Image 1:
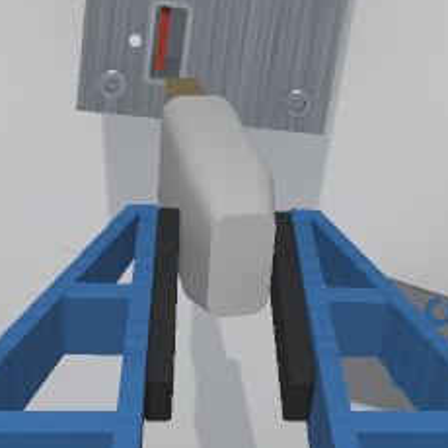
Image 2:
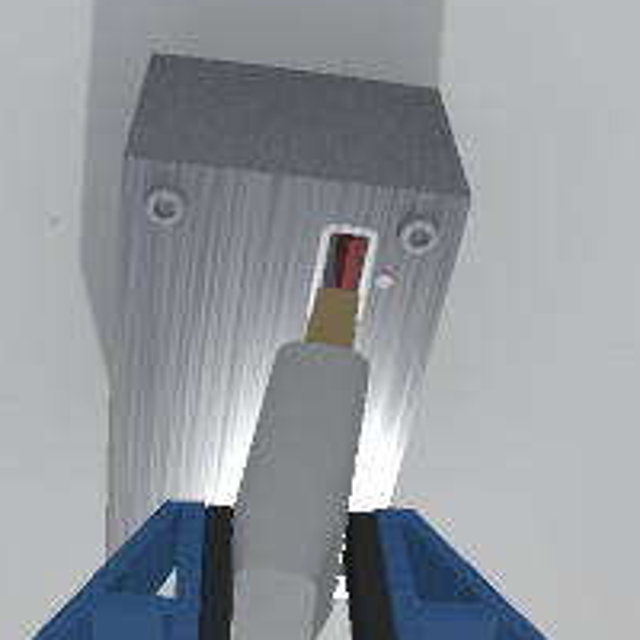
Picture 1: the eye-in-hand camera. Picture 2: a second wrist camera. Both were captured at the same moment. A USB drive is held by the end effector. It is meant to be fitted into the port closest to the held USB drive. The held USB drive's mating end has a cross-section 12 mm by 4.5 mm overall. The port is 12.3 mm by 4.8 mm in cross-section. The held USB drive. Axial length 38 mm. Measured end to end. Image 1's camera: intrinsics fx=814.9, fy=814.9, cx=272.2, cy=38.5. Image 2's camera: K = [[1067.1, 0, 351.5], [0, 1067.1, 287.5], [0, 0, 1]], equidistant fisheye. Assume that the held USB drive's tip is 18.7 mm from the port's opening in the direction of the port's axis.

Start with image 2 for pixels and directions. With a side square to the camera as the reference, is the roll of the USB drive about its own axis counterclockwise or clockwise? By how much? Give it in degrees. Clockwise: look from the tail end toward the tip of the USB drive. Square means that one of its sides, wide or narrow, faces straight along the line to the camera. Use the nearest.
Counterclockwise, 4°

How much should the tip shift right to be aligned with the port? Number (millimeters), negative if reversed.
1.5

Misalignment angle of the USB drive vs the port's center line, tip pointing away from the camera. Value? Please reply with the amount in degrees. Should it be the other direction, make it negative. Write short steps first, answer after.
If it were straight, the USB drive would be seen about 38° from end-on
It's seen about 37° from end-on
Its tail end leans 38 - 37 = 1° towards the camera, so its tip points away from the camera
Answer: 1

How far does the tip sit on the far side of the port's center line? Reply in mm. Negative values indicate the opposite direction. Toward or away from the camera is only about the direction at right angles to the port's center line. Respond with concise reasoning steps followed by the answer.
Image 2: tip at (333, 334), port at (342, 275)
Image 1: tip at (179, 117), port at (167, 43)
Let g be the gap along the axis, d the offset away from image 2's camera, and s the offset to the right in image 2
s ≈ -1.5 mm
In image 2 it looks 6.1 mm out along the axis: 0.57 g + 0.82 d + 0.01 s = 6.1
In image 1 it looks 10.2 mm out along the axis: 0.29 g - 0.94 d + 0.19 s = 10.2
Solving: g = 18.5 mm, d = -5.4 mm
Answer: -5.4

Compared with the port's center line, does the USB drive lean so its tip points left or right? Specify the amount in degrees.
Right, 10°

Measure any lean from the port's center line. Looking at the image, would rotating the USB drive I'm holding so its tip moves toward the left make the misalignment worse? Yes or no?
No

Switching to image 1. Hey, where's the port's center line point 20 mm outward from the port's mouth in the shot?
(164, 85)

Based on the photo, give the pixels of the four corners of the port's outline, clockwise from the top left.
(157, 5), (187, 8), (178, 80), (148, 77)

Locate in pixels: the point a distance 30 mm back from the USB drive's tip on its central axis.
(223, 223)

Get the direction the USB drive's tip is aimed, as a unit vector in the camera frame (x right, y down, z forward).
[-0.26, -0.29, 0.92]

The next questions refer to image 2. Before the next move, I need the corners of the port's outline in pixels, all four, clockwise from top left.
(331, 231), (370, 236), (352, 317), (315, 313)

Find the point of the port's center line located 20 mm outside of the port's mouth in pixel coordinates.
(351, 379)

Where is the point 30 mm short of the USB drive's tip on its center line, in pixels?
(289, 541)

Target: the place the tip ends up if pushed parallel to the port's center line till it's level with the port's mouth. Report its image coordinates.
(327, 239)

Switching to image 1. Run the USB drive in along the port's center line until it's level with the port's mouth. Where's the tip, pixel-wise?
(180, 74)

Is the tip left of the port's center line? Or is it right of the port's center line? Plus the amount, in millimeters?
Right, 2.4 mm
